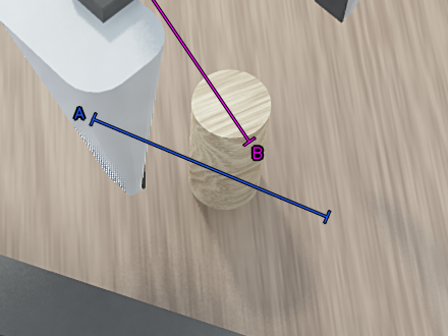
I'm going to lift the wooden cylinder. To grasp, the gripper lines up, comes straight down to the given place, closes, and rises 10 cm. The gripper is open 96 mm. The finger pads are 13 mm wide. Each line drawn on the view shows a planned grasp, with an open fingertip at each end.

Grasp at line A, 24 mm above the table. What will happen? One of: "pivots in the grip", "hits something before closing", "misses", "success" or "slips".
success
